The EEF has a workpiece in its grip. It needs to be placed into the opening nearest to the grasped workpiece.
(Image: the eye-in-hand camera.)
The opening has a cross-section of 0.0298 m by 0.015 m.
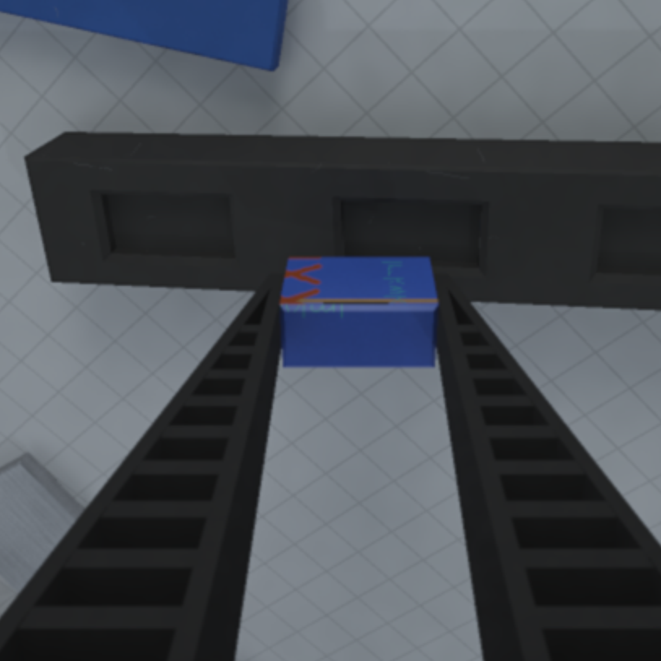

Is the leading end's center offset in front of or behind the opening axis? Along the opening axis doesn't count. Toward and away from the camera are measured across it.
Behind
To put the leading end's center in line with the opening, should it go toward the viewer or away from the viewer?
Toward
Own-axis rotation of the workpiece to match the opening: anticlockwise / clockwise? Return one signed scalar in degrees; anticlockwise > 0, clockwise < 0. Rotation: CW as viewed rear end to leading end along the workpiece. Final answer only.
+1
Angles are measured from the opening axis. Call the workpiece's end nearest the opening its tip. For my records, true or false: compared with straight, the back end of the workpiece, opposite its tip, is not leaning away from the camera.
True
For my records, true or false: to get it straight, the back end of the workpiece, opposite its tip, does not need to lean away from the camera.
False
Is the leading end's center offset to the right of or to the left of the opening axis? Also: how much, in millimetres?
8.3 mm left
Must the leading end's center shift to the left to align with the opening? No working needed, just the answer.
No
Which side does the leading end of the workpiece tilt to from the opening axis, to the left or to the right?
Left
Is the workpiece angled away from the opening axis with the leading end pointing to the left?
Yes
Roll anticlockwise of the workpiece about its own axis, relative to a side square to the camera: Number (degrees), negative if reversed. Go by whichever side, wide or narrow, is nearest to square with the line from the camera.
0
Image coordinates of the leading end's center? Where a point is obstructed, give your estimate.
(358, 284)
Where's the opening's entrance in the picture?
(409, 237)
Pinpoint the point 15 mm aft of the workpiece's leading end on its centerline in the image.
(358, 323)
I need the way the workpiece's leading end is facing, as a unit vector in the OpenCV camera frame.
[0.00, -0.38, 0.92]
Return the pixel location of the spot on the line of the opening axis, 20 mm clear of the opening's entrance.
(402, 284)
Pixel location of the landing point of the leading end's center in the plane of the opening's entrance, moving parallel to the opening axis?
(365, 261)
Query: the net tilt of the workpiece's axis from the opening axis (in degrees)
8
